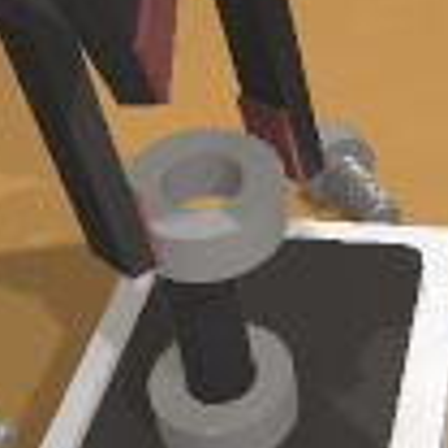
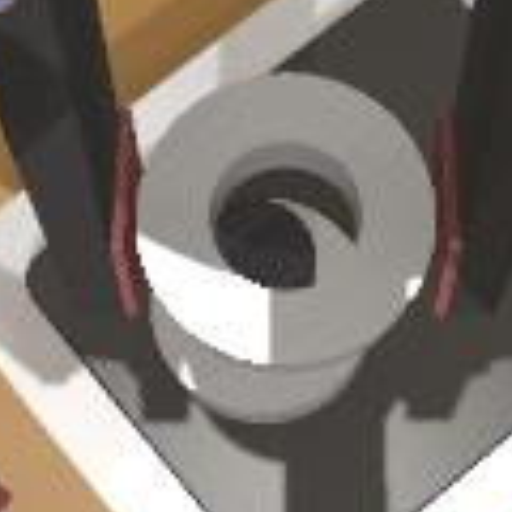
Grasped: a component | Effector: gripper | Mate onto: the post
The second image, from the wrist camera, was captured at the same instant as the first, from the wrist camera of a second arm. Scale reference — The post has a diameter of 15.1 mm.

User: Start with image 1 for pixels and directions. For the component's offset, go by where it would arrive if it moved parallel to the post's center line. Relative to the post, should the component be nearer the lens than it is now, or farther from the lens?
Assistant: Nearer
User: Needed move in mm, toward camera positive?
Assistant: 1 mm
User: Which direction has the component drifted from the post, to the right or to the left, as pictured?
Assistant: It has drifted to the right.
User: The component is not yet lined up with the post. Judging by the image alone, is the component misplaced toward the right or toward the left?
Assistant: Toward the right
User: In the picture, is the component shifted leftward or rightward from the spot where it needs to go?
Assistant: It's shifted rightward.
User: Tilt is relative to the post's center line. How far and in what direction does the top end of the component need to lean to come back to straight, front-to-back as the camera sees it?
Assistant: 3° away from the camera
